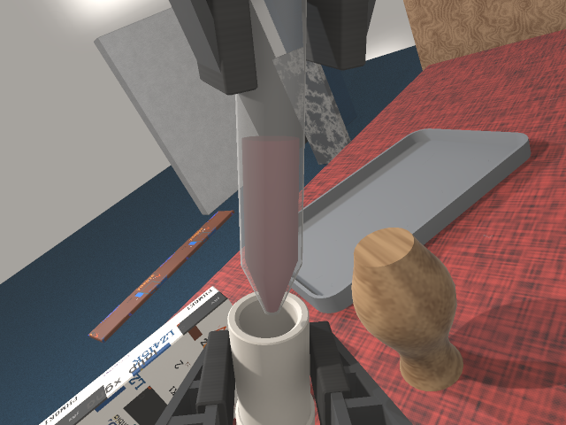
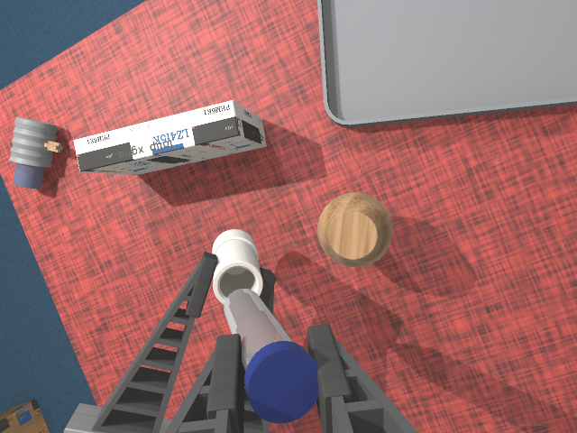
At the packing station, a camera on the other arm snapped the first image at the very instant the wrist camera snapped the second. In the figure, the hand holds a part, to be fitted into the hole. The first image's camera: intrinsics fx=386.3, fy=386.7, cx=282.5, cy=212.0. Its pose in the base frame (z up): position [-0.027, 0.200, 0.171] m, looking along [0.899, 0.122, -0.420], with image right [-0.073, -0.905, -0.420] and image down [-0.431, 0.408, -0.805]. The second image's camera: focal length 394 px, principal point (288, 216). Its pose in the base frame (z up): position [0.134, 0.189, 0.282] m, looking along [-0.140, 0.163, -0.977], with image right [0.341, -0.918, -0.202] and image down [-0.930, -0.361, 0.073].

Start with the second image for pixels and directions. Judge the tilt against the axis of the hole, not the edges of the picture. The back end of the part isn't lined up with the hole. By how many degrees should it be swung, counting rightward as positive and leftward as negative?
-7°

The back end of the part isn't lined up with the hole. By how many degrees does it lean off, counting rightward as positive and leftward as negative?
+7°

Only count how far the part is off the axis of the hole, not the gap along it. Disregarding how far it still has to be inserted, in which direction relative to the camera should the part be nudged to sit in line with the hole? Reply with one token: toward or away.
toward

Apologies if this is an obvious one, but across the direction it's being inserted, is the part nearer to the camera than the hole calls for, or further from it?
further

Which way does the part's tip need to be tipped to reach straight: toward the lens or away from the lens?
Toward the lens, by 7°.
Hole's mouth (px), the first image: (268, 313)
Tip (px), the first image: (271, 311)
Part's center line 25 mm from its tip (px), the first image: (271, 229)
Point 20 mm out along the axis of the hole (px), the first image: (264, 258)
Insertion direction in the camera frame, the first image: [0.04, 0.90, 0.43]
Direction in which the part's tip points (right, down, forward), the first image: [0.00, 0.96, 0.28]
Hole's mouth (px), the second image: (238, 285)
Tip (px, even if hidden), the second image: (237, 298)
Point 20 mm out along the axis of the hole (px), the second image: (240, 302)
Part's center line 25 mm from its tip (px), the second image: (246, 313)
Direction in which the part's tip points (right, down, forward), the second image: [-0.27, -0.07, 0.96]
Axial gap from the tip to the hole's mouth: 4.6 mm
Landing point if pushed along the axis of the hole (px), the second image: (237, 294)
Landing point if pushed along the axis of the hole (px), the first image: (272, 323)
